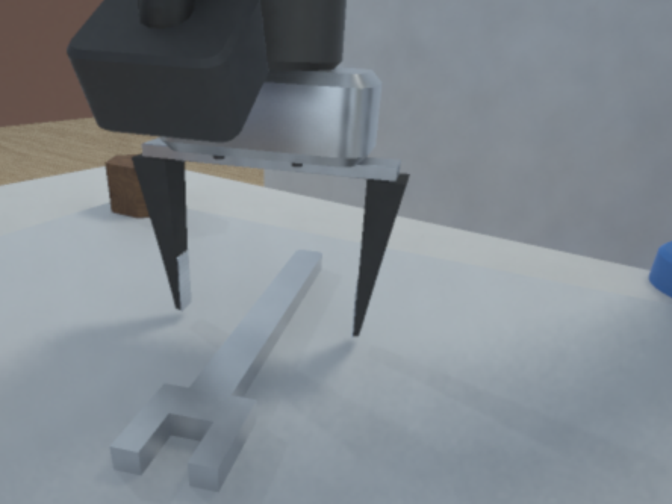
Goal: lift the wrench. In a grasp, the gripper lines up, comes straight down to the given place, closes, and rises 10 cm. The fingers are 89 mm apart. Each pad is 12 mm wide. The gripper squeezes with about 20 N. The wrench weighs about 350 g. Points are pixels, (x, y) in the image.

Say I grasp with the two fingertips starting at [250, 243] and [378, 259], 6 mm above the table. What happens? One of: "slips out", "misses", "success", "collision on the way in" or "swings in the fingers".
misses
